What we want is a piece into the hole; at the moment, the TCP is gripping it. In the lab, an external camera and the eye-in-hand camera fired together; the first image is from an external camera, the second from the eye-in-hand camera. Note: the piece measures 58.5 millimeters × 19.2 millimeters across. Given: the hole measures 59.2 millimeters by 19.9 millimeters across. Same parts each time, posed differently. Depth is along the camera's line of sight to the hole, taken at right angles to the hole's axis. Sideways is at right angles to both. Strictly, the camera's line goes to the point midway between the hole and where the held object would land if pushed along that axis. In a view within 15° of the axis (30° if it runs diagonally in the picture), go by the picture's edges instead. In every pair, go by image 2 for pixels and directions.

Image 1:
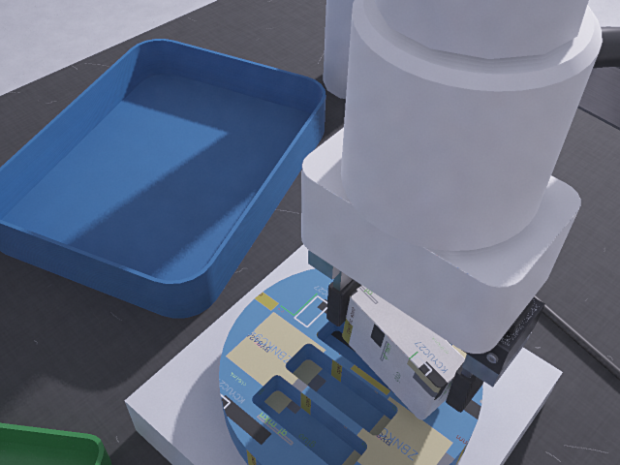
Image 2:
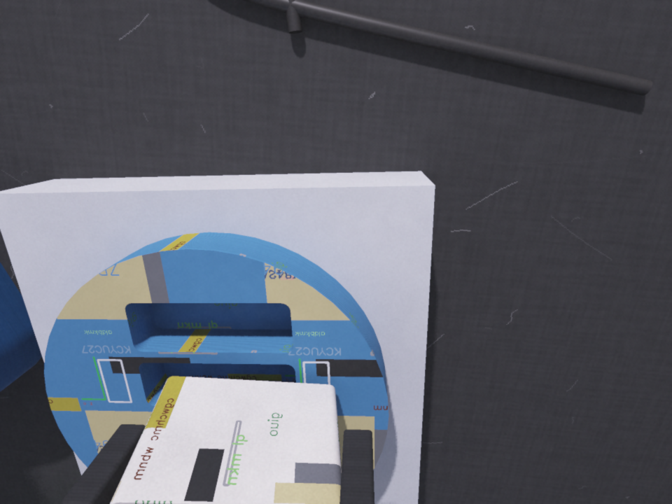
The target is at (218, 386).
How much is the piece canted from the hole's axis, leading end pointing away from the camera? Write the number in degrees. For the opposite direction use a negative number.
-1.8
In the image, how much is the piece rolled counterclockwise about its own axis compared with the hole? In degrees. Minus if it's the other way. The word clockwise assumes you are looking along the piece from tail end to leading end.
-9.1
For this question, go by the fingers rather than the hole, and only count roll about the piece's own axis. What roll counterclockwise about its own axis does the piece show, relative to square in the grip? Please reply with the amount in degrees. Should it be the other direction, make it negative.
-9.4
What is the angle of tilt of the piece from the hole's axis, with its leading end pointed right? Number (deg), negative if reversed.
-8.5
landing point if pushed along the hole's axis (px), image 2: (256, 388)

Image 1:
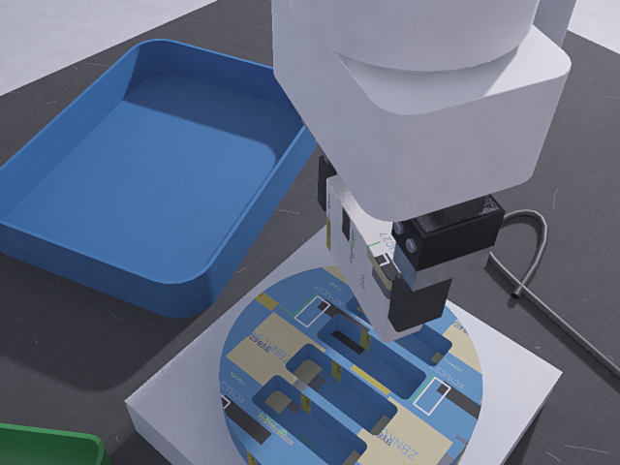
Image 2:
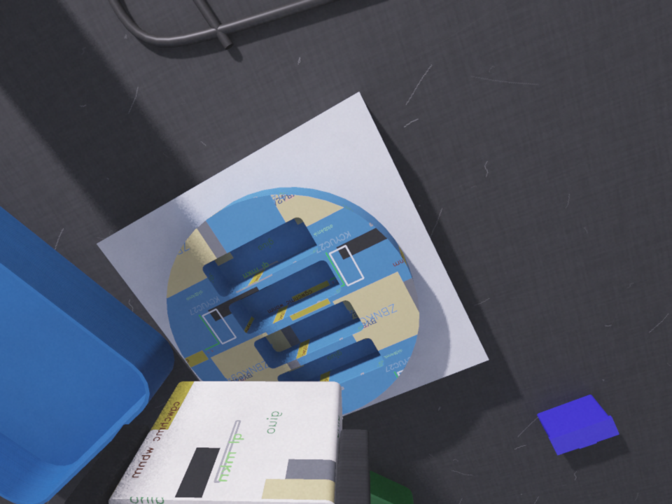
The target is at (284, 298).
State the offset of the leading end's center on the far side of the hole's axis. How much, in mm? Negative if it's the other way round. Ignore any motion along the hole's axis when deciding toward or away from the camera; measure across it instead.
5.4
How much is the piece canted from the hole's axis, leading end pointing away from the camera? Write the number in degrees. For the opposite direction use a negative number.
-2.0
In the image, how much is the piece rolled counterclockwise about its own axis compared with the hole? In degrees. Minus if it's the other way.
-26.7
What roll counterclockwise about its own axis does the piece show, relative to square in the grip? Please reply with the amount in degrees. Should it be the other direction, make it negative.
0.0
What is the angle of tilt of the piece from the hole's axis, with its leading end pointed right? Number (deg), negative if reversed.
-2.0
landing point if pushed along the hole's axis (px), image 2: (292, 311)
